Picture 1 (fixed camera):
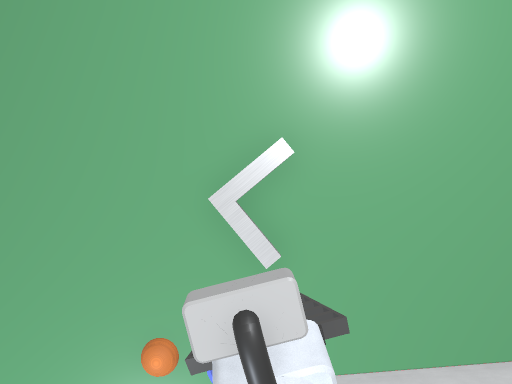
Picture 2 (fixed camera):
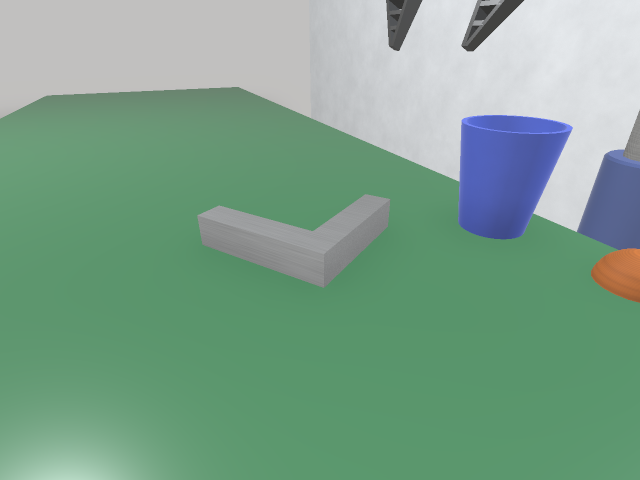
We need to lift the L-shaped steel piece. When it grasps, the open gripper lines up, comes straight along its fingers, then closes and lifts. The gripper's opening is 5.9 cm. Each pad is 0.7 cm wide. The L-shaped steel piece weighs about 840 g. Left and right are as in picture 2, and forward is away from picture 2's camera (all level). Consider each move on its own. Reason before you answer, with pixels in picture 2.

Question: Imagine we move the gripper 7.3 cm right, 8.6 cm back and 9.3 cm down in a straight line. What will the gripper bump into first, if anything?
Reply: Path of the gripper's tip: [427, 48] to [569, 229]
Height above the table: 13.4 cm to 4.1 cm
After 11.3 cm, a finger hits the cup at [489, 130].
Answer: The cup

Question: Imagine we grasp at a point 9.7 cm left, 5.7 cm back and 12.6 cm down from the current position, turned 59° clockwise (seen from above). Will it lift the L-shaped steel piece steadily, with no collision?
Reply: Open fingertips: [260, 275] and [304, 236]
Their height above the table: 0.8 cm
Way in: clear.
The fingers overlap it by 2.0 cm from their tips.
Width at the pads: 2.3 cm
Once gripped, the pads press on it about 5° from head-on.
Weight: about 840 g
Center of mass: [305, 236]
The pads can hold that.
Answer: Yes.

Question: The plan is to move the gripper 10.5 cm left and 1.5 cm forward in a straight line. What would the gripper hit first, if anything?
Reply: Path of the gripper's tip: [427, 48] to [273, 49]
Height above the table: 13.4 cm to 13.4 cm
Nothing is in the way.
Answer: Nothing

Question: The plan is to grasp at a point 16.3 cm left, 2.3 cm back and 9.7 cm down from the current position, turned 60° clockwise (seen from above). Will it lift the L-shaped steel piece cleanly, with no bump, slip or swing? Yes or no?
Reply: Open fingertips: [165, 212] and [223, 186]
Their height above the table: 3.7 cm
Way in: clear.
Between the pads: nothing. They close 2.5 cm to the side of it.
Answer: No

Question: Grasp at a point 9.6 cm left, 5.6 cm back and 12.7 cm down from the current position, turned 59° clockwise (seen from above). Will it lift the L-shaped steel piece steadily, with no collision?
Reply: Open fingertips: [261, 276] and [305, 237]
Their height above the table: 0.7 cm
Way in: clear.
The fingers overlap it by 2.1 cm from their tips.
Width at the pads: 2.3 cm
Once gripped, the pads press on it about 5° from head-on.
Weight: about 840 g
Center of mass: [305, 236]
The pads can hold that.
Answer: Yes

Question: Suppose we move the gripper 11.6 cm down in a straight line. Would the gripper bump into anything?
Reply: Path of the gripper's tip: [427, 48] to [408, 209]
Height above the table: 13.4 cm to 1.8 cm
After 9.0 cm, a finger hits the cup at [489, 130].
Answer: Yes
